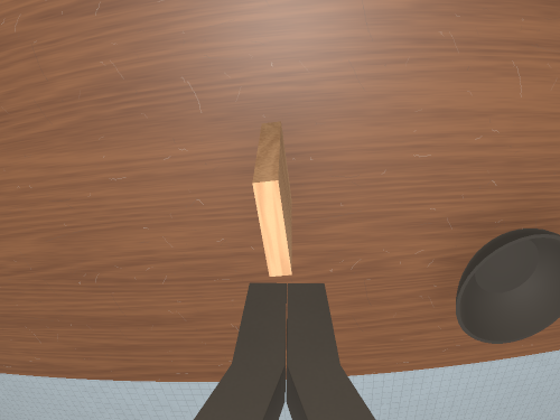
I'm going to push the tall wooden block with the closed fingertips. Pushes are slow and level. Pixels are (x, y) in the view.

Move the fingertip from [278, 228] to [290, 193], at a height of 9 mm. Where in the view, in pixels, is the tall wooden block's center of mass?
[275, 193]

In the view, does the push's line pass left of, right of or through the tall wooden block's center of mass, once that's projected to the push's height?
Right of it

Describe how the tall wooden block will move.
It slides, and turns counterclockwise by about 10° (seen from above).
